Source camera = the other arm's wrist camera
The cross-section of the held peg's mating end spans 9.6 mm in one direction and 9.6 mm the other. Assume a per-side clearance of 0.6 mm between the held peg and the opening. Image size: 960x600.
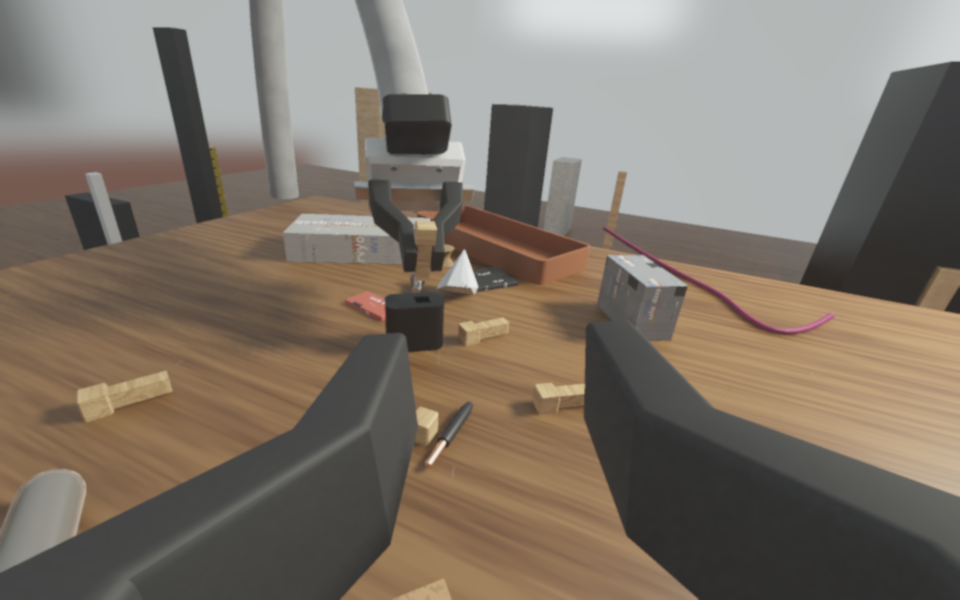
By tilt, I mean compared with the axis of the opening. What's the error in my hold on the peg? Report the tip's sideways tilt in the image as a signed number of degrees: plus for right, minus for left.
-3°

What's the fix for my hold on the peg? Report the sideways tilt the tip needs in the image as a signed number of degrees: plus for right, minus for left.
3°

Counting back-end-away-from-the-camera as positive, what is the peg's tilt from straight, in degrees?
-5 degrees

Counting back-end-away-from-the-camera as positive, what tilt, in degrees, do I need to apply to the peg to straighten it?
5 degrees
